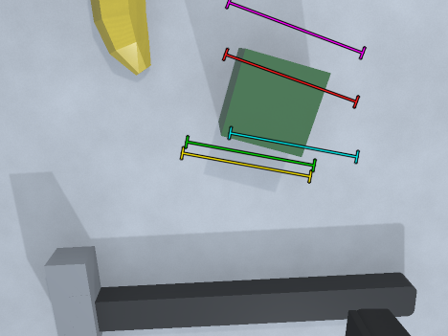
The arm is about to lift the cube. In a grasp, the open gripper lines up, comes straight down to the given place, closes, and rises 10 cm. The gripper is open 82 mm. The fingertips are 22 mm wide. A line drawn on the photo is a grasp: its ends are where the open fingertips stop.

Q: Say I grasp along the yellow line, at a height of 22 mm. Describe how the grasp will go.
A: The fingers miss it, and close on air.
